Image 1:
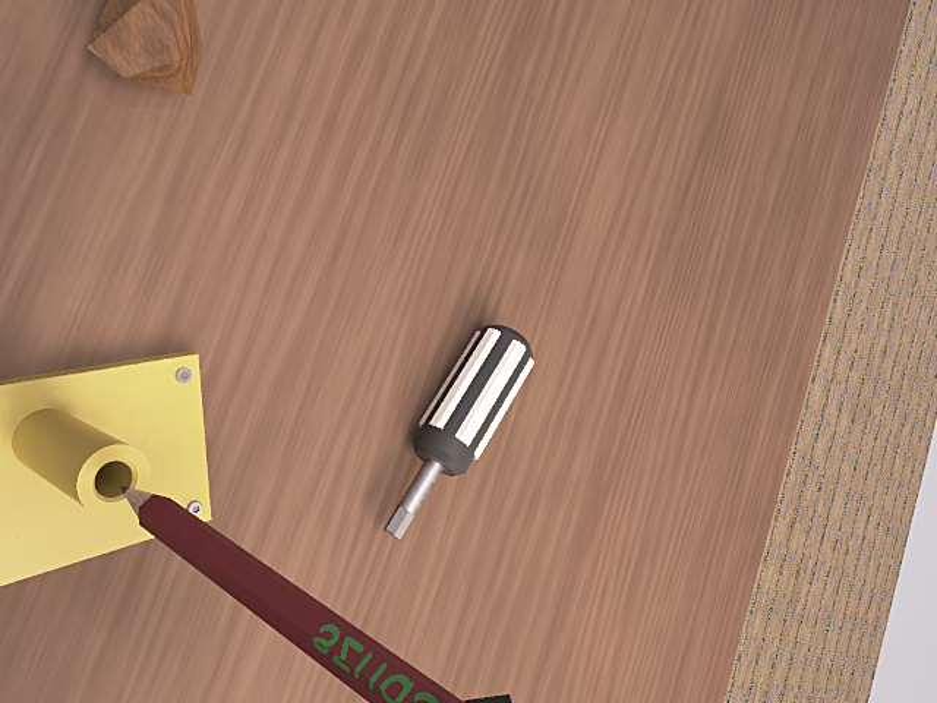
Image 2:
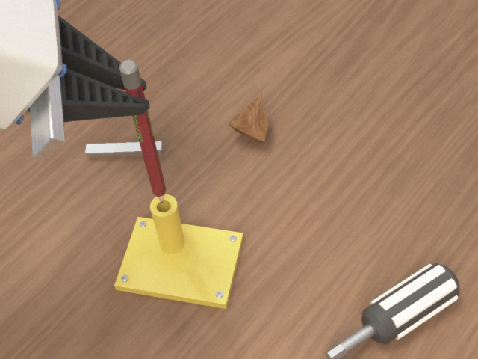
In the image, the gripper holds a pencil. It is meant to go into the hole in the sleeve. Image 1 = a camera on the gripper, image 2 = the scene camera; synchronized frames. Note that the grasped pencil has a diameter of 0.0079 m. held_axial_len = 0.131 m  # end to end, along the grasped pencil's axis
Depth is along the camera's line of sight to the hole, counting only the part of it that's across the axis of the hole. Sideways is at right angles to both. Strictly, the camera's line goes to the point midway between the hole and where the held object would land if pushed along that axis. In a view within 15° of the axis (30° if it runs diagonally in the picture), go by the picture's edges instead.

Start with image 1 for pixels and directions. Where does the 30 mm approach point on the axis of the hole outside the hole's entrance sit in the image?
(176, 516)
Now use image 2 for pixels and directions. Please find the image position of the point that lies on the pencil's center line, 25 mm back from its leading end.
(157, 182)
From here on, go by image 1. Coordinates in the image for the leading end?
(122, 487)
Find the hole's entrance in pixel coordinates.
(115, 480)
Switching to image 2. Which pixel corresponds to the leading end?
(162, 202)
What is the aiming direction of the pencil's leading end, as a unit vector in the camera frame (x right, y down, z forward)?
[0.02, 0.48, 0.87]
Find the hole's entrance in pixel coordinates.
(163, 205)
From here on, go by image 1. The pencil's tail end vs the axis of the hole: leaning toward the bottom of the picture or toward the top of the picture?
down
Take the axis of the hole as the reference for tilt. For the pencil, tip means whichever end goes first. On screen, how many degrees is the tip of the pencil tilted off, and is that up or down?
2.8°, up
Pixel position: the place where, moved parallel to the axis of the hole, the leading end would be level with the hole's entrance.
(114, 483)
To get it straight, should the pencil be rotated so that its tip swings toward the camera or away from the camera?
Away from the camera
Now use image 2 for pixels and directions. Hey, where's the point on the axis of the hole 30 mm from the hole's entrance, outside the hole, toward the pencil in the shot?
(156, 176)
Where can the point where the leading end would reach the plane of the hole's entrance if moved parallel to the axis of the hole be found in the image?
(163, 206)
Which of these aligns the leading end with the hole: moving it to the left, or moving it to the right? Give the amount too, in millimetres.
0 mm
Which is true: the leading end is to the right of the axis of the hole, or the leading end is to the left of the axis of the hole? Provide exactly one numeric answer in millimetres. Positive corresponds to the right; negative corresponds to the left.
0
